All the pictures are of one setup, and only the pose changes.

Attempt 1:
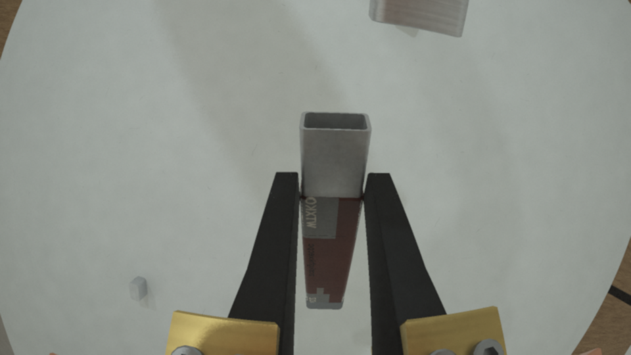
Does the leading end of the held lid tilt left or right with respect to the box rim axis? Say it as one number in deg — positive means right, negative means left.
-2

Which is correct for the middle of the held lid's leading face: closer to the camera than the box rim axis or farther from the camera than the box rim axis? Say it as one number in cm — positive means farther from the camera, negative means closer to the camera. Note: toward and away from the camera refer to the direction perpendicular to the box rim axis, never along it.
0.53

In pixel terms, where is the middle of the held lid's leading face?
(414, 24)

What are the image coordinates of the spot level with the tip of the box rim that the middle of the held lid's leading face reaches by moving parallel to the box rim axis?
(399, 118)

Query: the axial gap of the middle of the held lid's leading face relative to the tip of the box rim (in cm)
2.35

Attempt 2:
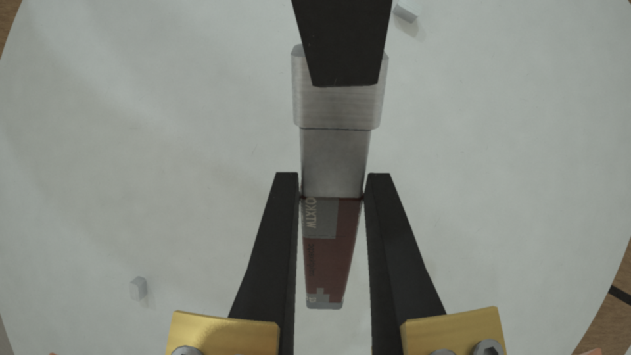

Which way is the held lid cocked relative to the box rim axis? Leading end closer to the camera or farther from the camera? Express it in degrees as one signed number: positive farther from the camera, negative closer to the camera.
0

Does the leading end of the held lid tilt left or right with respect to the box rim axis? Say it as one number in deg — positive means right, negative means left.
0

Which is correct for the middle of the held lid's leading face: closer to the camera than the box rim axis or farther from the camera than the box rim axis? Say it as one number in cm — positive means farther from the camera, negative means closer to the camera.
0.02

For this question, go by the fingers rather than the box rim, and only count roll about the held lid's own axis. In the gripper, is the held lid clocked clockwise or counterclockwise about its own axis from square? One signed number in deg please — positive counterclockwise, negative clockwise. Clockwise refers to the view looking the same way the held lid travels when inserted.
-1

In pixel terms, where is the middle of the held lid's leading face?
(336, 116)

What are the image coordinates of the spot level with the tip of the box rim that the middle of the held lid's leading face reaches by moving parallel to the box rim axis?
(336, 120)

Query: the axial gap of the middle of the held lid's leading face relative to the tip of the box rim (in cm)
0.10

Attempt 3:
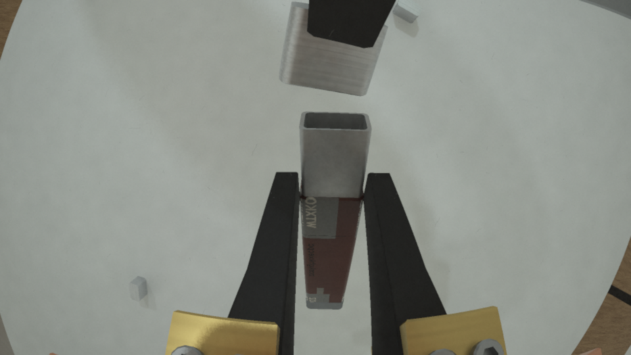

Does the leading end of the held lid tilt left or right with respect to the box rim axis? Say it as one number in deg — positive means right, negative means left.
-12

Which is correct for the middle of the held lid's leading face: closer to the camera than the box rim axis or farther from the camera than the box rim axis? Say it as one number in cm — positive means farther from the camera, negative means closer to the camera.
0.21

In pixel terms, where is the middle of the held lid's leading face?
(322, 80)

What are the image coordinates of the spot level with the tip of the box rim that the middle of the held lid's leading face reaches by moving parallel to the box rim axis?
(321, 115)

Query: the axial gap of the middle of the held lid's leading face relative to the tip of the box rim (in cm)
0.92

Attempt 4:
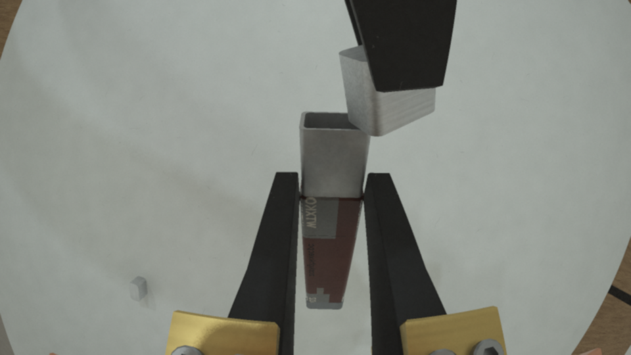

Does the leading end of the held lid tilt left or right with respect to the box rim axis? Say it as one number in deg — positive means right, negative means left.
11

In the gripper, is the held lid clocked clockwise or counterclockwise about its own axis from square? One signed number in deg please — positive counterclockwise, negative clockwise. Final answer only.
30

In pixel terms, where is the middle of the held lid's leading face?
(393, 114)

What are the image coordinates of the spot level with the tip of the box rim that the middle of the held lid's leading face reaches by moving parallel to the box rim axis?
(390, 125)

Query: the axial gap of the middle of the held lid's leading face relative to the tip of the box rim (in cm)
0.31

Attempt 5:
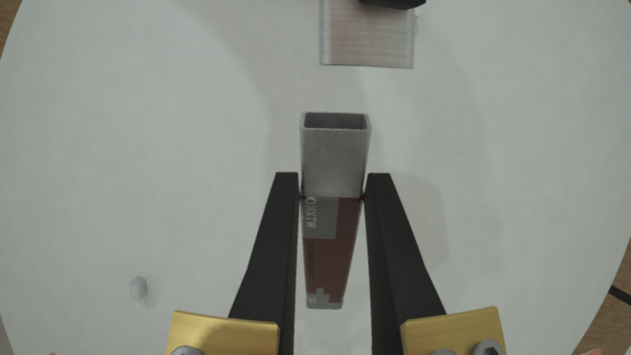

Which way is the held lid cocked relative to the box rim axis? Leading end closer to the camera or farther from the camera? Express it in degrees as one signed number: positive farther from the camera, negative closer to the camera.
-18

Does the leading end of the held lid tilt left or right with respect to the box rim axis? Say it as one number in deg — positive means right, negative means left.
3

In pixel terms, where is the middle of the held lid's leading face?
(364, 66)

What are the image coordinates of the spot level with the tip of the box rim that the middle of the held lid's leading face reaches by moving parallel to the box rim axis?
(359, 121)

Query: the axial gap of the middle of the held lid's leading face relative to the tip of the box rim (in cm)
1.36

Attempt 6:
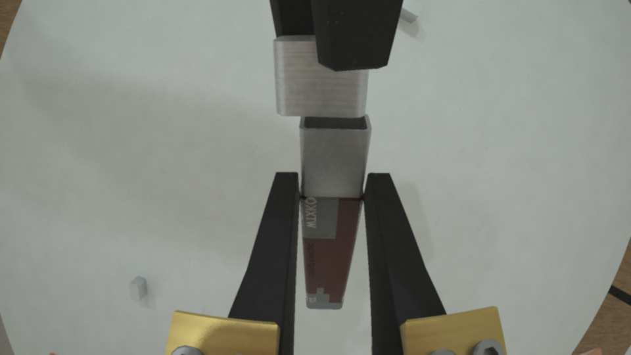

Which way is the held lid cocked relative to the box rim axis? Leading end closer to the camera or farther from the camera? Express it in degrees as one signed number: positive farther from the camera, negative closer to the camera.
-6

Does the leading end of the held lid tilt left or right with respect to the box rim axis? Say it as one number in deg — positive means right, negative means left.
0

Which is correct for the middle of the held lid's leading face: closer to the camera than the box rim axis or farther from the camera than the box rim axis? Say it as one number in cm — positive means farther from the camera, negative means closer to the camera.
0.00

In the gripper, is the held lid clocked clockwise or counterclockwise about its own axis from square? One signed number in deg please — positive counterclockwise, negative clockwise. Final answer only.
-28

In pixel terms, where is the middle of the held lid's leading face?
(321, 107)

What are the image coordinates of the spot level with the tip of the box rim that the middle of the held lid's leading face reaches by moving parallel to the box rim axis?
(320, 120)

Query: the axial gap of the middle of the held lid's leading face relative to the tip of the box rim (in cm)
0.33

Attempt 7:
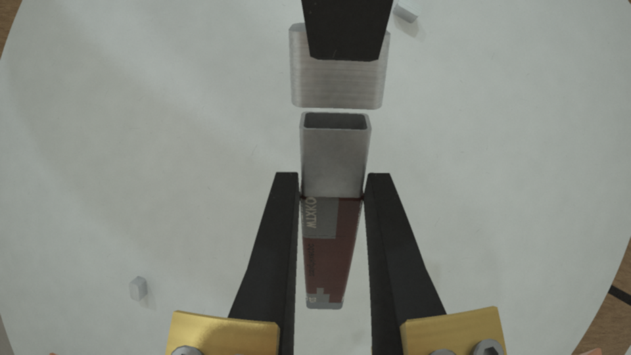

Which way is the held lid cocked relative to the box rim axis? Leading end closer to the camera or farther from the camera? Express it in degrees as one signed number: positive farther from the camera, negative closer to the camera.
0

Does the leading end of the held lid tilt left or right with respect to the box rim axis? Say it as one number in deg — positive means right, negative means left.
0

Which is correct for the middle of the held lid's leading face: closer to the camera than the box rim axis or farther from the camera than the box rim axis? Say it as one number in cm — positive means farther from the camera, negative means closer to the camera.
0.00

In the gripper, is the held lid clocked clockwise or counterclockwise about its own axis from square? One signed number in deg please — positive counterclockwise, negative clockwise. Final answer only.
0

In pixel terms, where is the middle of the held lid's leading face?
(336, 97)

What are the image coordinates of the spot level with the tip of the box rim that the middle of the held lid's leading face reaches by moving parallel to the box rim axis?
(335, 120)

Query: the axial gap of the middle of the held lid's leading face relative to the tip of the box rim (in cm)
0.60

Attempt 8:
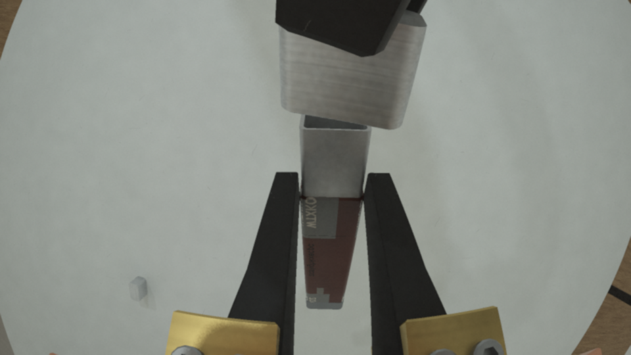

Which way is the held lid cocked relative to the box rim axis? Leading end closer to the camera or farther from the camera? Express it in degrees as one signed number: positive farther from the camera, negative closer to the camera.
5

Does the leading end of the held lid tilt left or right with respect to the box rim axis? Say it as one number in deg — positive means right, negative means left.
-3

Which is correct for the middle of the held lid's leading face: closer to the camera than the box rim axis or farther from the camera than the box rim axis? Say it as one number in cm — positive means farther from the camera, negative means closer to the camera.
-1.50

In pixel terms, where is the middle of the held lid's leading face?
(344, 102)

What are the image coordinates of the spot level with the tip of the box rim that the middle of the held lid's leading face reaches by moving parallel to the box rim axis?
(340, 159)

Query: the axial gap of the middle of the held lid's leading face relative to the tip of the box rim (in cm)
1.19
